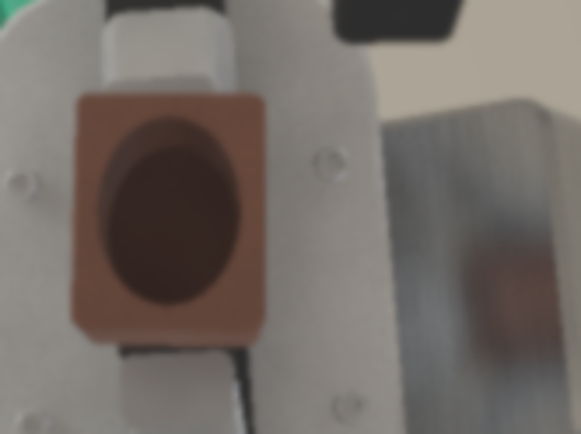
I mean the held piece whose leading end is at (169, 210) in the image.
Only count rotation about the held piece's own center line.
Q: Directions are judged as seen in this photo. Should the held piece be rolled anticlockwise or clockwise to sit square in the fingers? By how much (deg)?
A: anticlockwise, 4°
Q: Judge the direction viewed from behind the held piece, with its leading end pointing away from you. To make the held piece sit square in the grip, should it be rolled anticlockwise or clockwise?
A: clockwise
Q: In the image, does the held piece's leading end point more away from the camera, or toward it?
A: toward
